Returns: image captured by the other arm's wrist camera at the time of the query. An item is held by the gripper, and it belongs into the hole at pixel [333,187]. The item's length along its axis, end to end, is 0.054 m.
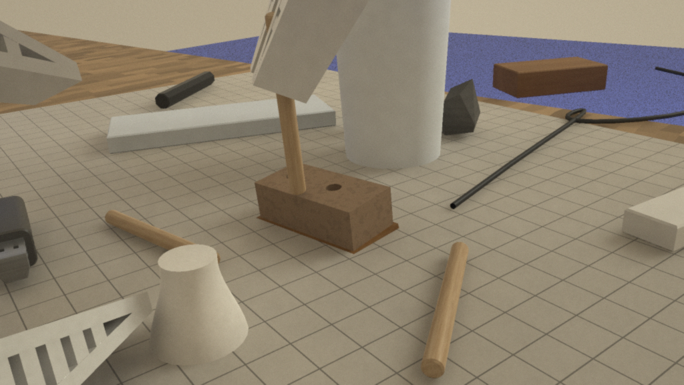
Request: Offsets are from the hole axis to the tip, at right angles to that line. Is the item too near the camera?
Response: Yes

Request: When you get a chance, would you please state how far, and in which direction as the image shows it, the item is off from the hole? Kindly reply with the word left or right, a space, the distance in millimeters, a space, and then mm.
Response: left 10.8 mm

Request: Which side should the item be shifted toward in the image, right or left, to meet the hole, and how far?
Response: Right, 10.8 mm

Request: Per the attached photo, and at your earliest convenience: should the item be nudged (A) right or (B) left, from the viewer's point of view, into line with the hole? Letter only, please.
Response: A

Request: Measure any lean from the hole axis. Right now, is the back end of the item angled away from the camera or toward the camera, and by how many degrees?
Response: Toward the camera, 7 degrees

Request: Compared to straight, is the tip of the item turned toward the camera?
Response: No
